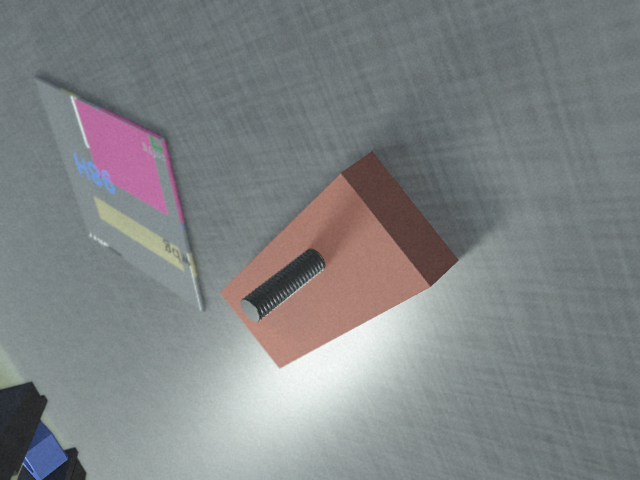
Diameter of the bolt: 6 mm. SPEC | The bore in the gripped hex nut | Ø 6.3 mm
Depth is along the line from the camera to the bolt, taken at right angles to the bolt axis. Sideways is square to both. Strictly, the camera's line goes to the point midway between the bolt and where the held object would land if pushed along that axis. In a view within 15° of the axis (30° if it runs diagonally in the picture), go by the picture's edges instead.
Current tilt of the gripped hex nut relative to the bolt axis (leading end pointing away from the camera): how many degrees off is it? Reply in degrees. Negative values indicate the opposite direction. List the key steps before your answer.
If it were straight, the gripped hex nut would be seen about 82° from end-on
It's seen about 82° from end-on
Its tail end leans 82 - 82 = 0°
=> 0
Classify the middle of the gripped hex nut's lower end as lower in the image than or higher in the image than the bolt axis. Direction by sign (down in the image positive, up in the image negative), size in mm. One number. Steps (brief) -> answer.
Leading end at [49, 436], bolt at [249, 310]
Gap along the axis ≈ 44.1 mm
Pushed straight on, it lands at [242, 291]
Its miss has a component of 19.6 px up in the image
Scale that way ≈ 4.92 px/mm
Offset = 19.6 / 4.92 = 4.0 mm
=> -4.0
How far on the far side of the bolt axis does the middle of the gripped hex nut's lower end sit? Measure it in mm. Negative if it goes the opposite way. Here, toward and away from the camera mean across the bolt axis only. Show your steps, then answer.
Leading end at [49, 436], bolt at [249, 310]
Gap along the axis ≈ 44.1 mm
Pushed straight on, it lands at [242, 291]
Its miss has a component of 6.1 px towards the camera
Scale that way ≈ 2.16 px/mm
Offset = 6.1 / 2.16 = 2.8 mm
=> -2.8
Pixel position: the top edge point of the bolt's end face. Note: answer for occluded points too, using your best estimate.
[241, 299]
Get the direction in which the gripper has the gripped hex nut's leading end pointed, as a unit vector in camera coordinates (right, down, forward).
[0.66, -0.50, 0.56]
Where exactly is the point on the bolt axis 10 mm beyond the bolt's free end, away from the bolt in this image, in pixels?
[213, 339]
